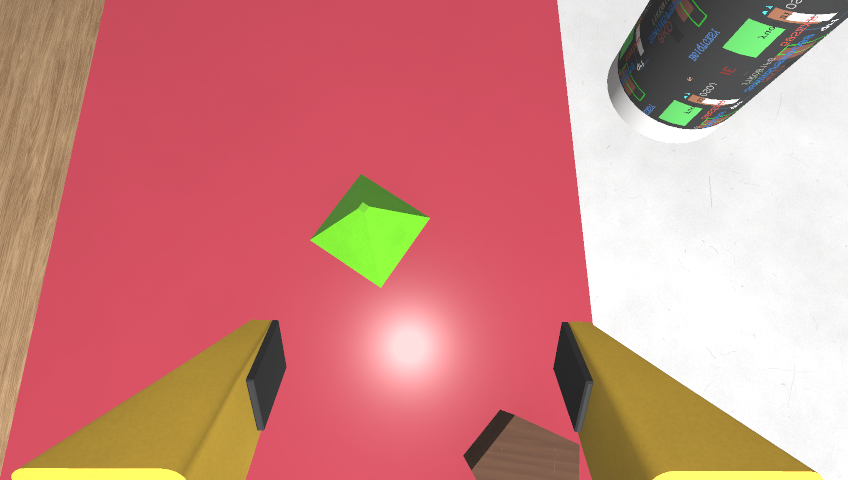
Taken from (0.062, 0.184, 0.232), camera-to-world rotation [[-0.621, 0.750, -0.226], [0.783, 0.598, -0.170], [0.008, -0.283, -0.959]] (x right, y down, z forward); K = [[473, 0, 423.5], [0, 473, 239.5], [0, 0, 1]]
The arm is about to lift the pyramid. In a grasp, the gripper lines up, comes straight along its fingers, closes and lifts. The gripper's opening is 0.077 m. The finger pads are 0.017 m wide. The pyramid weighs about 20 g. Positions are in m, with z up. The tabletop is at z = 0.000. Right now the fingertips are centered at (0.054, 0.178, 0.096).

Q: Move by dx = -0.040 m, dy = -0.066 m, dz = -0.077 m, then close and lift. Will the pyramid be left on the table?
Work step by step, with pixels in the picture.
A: Open fingertips: (283, 201) and (444, 202)
Their height above the table: 0.019 m
Way in: clear.
The fingers overlap it by 0.016 m from their tips.
They meet a corner or a slope.
That's too steep for friction to hold.
Answer: Yes

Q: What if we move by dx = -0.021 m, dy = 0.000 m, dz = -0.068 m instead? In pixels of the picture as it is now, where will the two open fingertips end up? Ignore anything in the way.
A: (361, 315) and (540, 316)

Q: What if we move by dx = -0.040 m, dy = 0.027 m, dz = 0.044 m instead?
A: (457, 252) and (837, 255)

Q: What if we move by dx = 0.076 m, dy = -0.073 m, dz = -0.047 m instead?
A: (28, 391) and (239, 392)

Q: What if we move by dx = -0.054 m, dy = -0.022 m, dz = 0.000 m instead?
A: (349, 160) and (593, 162)

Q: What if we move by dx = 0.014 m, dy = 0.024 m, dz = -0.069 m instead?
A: (349, 421) and (539, 422)

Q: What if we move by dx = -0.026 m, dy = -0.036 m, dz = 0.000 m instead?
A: (256, 201) and (507, 203)

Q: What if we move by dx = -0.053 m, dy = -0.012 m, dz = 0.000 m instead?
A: (373, 182) and (621, 184)

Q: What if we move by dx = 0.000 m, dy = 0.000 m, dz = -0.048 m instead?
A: (318, 352) and (521, 354)
